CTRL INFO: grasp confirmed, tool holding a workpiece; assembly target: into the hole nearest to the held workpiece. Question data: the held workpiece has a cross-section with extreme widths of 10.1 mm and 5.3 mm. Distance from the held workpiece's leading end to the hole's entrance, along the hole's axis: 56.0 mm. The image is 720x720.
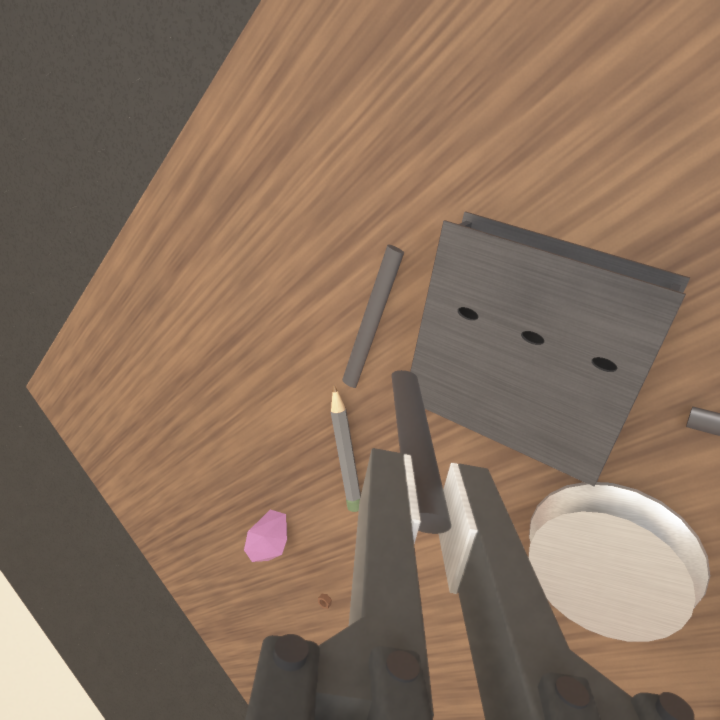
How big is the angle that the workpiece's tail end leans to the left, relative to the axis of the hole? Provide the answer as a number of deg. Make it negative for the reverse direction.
-31

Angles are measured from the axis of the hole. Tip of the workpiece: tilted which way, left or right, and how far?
31° to the left

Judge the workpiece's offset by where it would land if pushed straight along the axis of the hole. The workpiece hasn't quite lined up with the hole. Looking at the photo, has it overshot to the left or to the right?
It has overshot to the left.

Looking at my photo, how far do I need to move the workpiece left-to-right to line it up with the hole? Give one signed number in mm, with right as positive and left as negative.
+2.3 mm

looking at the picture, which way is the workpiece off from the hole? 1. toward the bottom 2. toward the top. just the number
1

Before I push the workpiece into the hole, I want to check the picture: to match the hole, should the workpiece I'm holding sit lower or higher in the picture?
higher

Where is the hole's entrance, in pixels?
(467,313)

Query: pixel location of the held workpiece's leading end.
(404,377)

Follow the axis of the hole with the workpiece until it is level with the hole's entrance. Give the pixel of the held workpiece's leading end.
(461,329)
